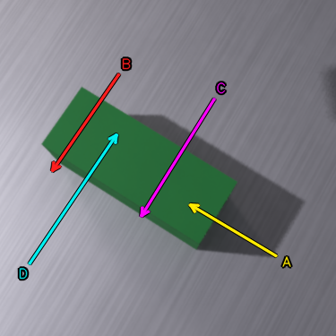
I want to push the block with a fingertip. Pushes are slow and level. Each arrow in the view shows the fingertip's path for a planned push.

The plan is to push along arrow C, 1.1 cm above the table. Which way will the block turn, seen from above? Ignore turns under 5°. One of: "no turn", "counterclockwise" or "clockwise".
clockwise

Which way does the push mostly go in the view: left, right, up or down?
down
